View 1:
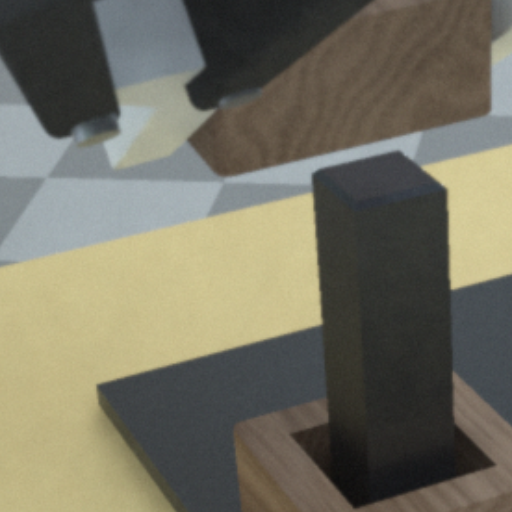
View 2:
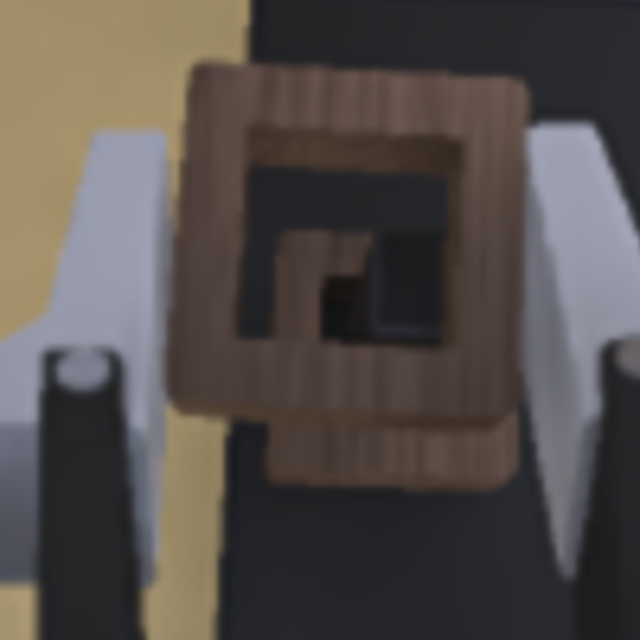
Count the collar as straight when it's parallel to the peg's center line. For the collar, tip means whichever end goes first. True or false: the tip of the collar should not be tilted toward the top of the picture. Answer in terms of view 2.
True
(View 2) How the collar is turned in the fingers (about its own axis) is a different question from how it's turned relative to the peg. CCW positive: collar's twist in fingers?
-4°
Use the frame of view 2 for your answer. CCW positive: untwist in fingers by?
+4°
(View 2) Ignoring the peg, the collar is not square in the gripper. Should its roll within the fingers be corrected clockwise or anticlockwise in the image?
Anticlockwise
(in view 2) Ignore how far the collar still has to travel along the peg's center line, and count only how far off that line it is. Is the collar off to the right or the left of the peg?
It's off to the left.
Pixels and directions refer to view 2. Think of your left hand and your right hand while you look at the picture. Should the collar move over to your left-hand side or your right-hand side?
It should move over to the right-hand side.
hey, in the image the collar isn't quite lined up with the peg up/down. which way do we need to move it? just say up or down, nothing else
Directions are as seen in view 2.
up
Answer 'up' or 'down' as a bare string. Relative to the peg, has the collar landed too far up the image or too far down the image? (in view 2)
down
